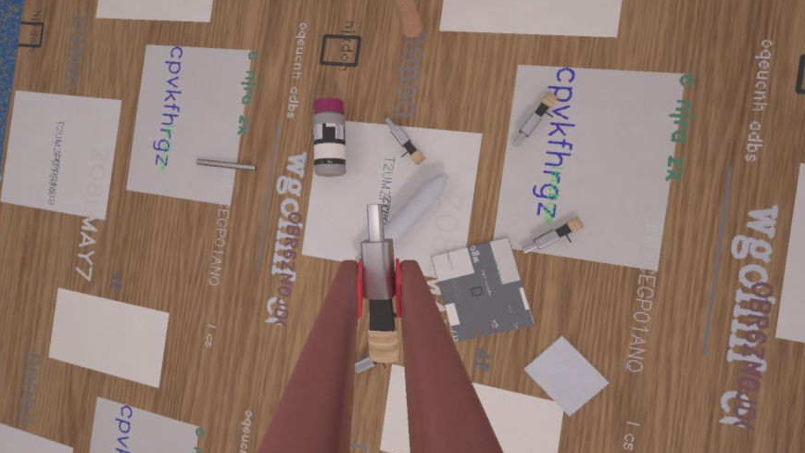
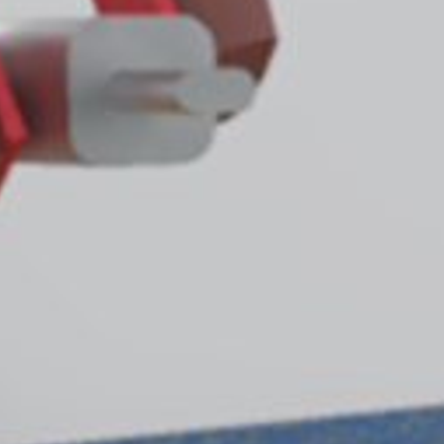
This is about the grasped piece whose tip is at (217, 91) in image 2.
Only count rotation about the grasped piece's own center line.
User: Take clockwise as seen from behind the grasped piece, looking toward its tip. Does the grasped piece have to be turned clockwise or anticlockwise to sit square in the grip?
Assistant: clockwise
